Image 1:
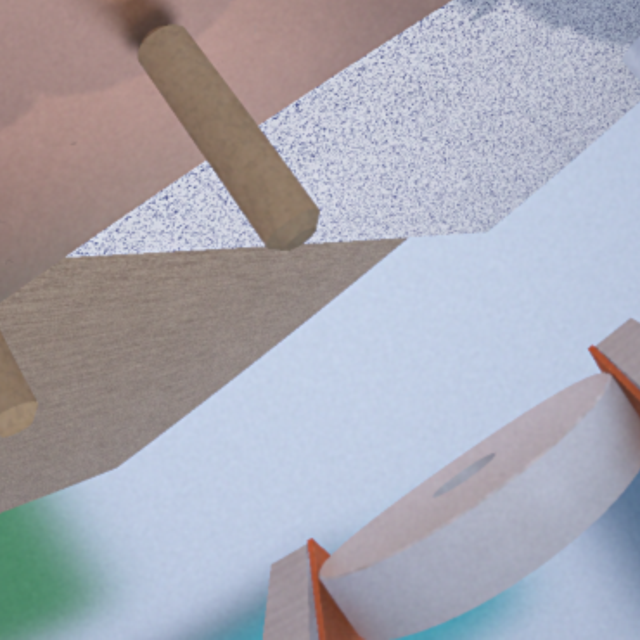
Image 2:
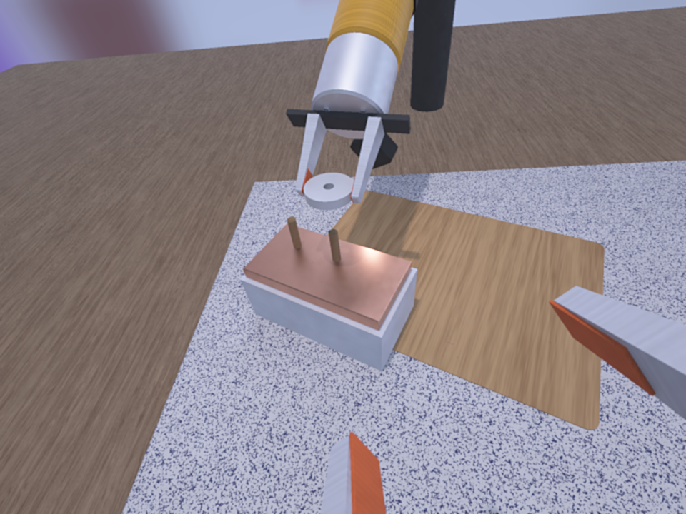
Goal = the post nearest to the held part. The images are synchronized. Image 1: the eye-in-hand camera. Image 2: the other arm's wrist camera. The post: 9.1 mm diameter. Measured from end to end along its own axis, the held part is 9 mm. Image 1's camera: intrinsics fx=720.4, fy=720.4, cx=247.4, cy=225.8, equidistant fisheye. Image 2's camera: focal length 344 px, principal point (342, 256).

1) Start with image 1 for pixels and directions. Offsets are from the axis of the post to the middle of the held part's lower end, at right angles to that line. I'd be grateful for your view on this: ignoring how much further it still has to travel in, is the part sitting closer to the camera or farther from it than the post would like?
closer
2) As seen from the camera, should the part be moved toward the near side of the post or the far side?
far
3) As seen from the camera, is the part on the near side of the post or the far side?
near
